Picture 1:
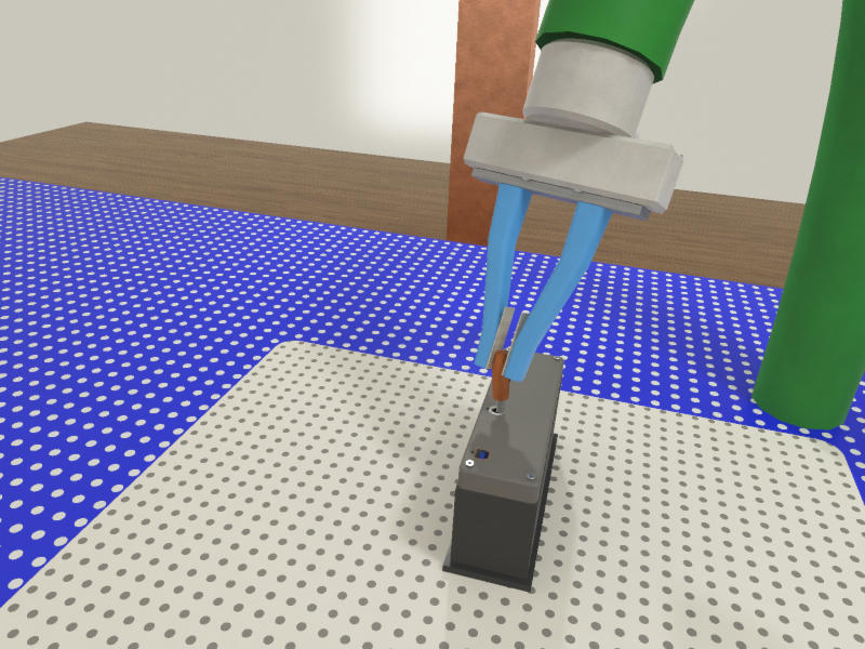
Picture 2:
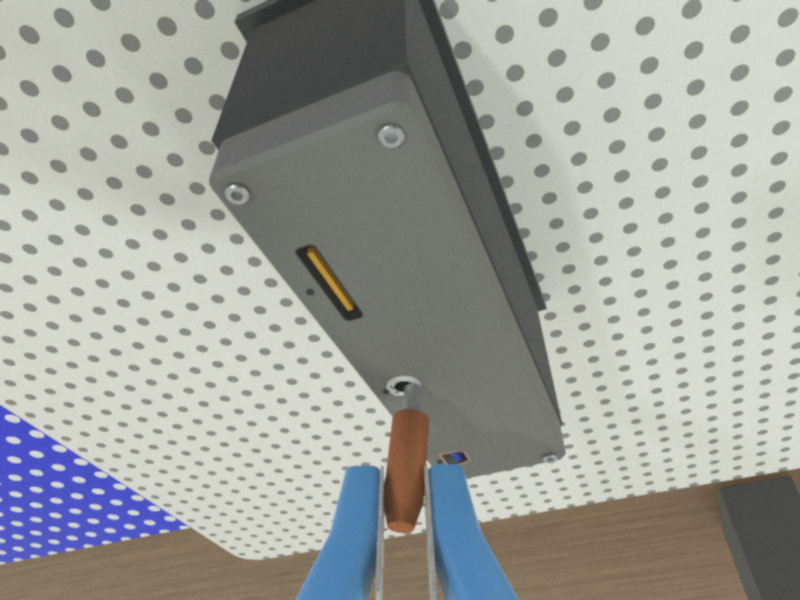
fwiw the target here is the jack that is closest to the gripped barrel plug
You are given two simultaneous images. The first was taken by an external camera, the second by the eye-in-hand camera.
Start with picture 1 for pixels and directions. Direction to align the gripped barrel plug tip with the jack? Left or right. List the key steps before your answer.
Tip at (500, 411), jack at (496, 410)
Gap along the axis ≈ 0.3 mm
Pushed straight in, it lands at (500, 412)
Its miss has a component of 4.0 px right
Scale that way ≈ 1.58 px/mm
Offset = 4.0 / 1.58 = 2.5 mm
Answer: left

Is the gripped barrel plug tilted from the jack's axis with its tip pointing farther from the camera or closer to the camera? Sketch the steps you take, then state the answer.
Tip at (500, 411)
30 mm back along its center line: (500, 370)
If it were straight, that would be at (504, 371)
The difference has a component of 1.3 px farther from the camera
At about 0.84 px/mm, that's 1.3 / 0.84 = 1.5 mm
Its back end leans asin(1.5 / 30) = 3° that way, so its tip points closer to the camera
Answer: closer

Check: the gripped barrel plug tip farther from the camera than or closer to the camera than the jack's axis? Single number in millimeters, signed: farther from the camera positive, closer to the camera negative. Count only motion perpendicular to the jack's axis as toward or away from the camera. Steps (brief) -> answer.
Picture 1: tip at (500, 411), jack at (496, 410)
Picture 2: tip at (413, 387), jack at (403, 386)
Let g be the gap along the axis, d the offset away from picture 1's camera, and s the offset to the right in picture 1
s ≈ 2.6 mm
In picture 1 it looks -0.5 mm out along the axis: 0.82 g + 0.57 d = -0.5
In picture 2 it looks 0.3 mm out along the axis: 0.82 g - 0.51 d - 0.28 s = 0.3
Solving: g = 0.4 mm, d = -1.4 mm
Answer: -1.4

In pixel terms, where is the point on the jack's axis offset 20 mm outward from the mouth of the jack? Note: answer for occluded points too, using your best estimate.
(499, 384)

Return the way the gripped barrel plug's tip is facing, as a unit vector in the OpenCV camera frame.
[0.04, 0.91, 0.42]

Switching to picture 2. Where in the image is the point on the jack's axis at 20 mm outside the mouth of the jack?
(404, 447)

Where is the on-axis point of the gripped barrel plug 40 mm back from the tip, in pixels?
(401, 519)

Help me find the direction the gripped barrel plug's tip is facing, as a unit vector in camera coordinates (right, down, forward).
[0.09, -0.72, 0.68]

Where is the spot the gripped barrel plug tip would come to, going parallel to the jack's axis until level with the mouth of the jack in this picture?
(413, 386)

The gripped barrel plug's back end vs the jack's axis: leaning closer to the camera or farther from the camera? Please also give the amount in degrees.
0 degrees
